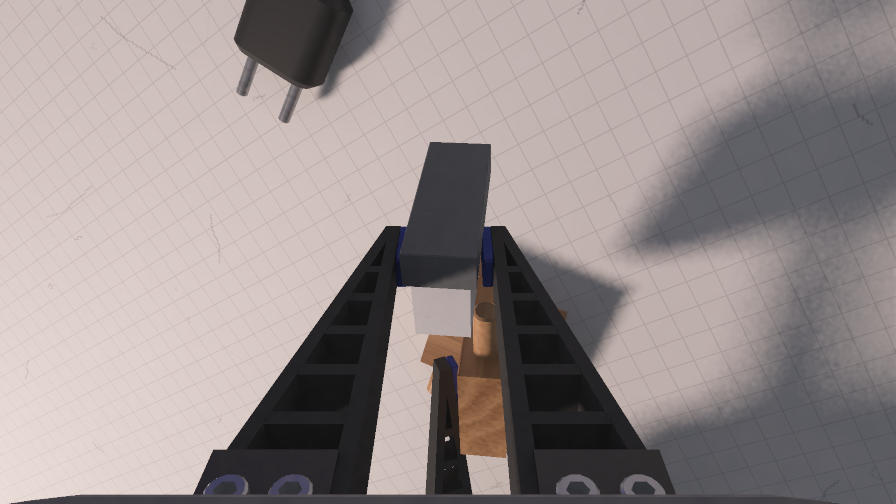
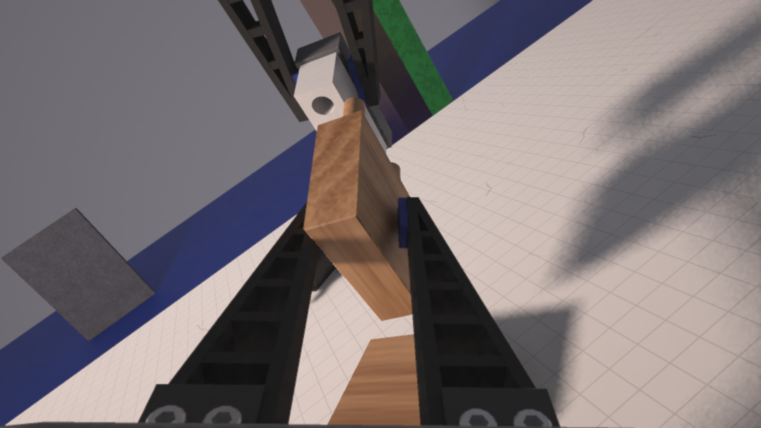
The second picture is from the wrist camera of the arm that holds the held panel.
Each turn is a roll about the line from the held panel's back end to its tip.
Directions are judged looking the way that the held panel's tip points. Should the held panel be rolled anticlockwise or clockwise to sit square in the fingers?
clockwise
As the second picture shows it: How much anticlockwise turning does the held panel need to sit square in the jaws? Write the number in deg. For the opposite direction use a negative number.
-24
